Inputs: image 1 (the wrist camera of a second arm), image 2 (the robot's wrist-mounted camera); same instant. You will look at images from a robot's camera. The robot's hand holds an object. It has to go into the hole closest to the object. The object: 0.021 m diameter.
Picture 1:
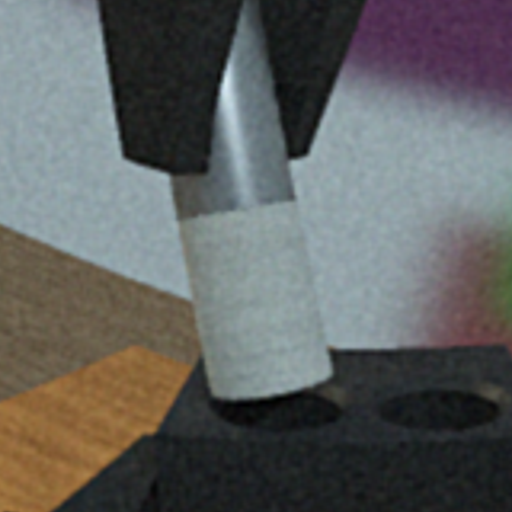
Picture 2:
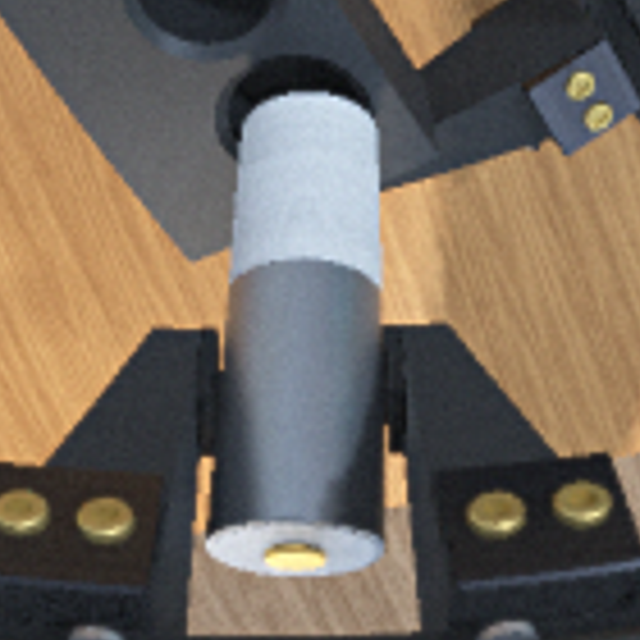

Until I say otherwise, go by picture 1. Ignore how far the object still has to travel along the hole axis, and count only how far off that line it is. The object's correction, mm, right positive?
1 mm
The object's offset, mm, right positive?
-1 mm
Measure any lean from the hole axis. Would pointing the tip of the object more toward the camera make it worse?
Yes
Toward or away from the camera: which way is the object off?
Toward the camera
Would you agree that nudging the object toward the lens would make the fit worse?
Yes
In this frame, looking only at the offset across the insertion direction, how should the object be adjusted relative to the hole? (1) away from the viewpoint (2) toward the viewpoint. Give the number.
1
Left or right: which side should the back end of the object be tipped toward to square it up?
Right
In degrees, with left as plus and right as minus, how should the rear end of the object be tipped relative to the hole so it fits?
-11°
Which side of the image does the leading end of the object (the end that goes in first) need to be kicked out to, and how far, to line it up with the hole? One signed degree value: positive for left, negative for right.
11°
